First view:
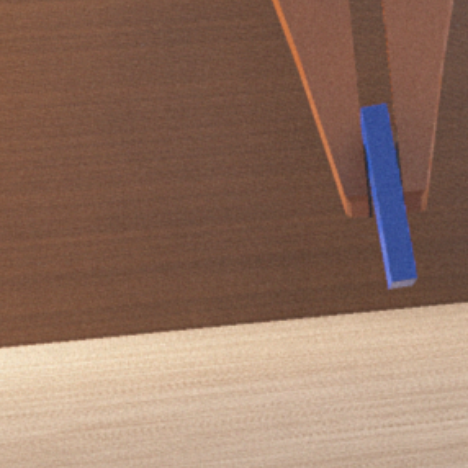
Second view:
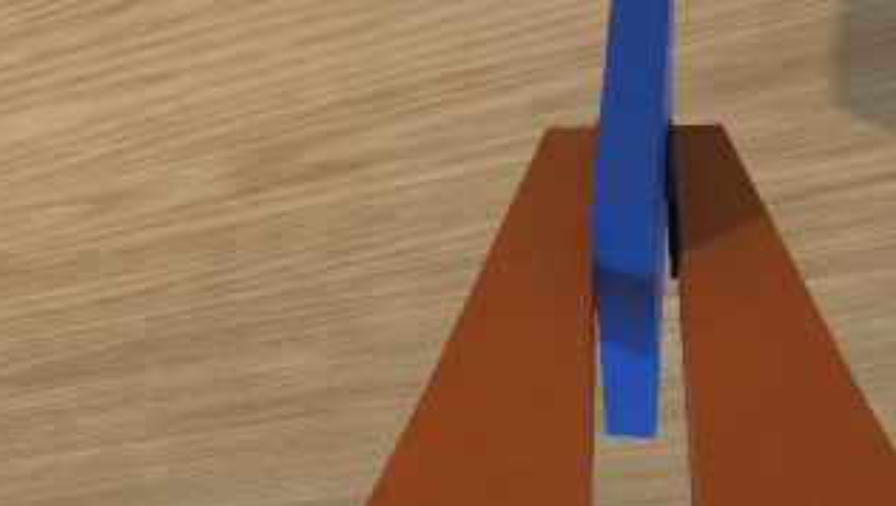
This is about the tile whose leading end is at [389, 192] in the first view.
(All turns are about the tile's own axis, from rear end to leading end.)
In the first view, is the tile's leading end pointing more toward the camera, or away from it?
Toward
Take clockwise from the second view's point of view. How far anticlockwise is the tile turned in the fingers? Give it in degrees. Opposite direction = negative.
-4.6
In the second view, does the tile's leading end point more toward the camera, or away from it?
Away
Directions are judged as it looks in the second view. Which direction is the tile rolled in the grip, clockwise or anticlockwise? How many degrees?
4.6° clockwise
